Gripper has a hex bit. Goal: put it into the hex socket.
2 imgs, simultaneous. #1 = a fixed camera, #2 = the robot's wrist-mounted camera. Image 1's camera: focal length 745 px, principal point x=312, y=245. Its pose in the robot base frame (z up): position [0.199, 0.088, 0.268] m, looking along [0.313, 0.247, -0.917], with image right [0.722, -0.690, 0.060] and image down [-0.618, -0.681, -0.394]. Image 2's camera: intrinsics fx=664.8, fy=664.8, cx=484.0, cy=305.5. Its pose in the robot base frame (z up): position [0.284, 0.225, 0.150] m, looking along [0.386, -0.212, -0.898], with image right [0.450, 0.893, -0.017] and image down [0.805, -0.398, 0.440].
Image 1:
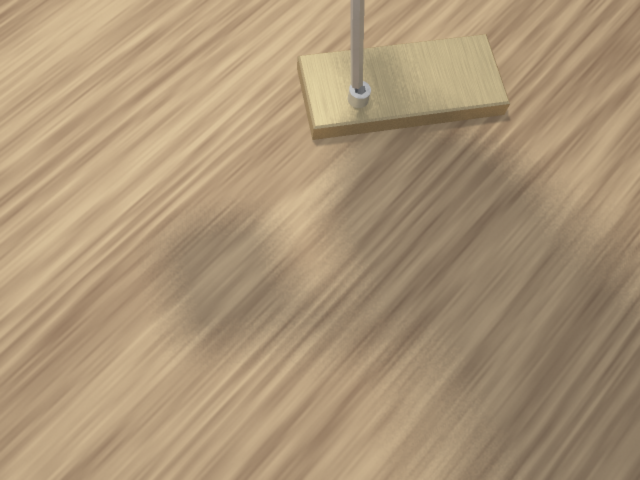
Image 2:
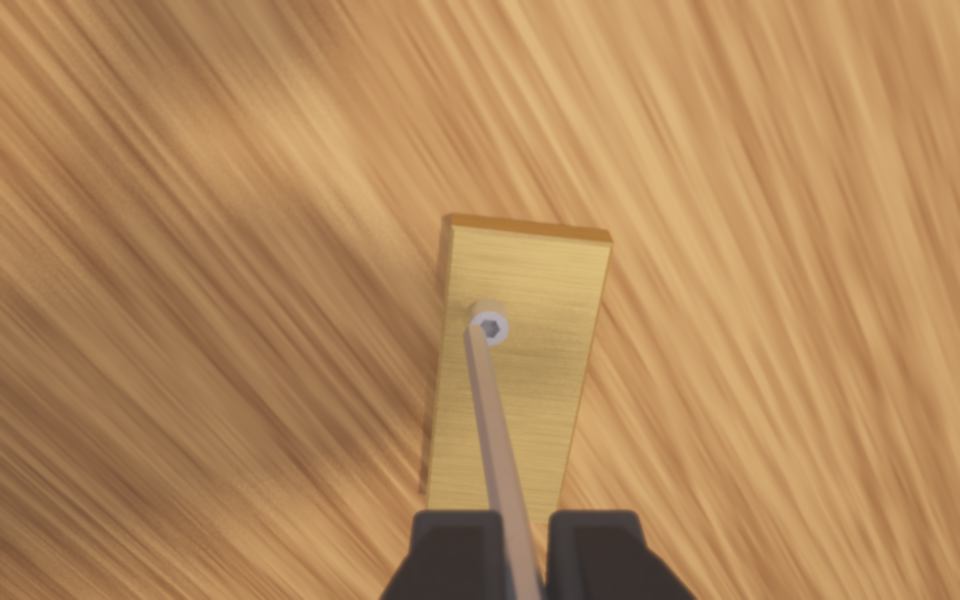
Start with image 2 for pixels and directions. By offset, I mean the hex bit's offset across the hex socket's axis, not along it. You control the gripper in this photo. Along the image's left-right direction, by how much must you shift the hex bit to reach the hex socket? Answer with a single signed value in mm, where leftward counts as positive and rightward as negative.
-3.2 mm
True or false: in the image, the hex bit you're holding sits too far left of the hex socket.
True
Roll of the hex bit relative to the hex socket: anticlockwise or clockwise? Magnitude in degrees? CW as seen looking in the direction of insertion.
Anticlockwise, 6°
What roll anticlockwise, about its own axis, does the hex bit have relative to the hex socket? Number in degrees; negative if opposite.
6
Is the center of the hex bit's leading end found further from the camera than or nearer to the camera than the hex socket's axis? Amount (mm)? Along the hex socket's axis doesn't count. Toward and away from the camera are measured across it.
Nearer, 3.4 mm
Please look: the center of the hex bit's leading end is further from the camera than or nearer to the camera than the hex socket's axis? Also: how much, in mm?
Nearer, 3.4 mm
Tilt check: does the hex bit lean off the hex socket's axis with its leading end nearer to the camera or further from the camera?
Further
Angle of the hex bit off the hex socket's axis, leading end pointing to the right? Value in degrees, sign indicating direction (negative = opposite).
-6
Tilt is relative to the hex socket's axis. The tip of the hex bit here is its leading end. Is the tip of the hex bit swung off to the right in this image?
No.
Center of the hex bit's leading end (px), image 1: x=356, y=84
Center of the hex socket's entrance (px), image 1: x=360, y=89
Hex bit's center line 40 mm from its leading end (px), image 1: x=357, y=8
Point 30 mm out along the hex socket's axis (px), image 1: x=369, y=41
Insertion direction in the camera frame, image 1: [-0.06, 0.39, 0.92]
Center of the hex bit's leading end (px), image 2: x=474, y=333
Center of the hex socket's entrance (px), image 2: x=489, y=328
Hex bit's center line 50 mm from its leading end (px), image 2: x=501, y=475
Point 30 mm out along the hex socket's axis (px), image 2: x=487, y=404
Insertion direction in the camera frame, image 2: [0.02, -0.44, 0.90]
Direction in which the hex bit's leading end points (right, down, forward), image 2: [-0.09, -0.37, 0.92]
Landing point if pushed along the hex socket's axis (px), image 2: x=475, y=314
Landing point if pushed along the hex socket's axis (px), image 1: x=354, y=97
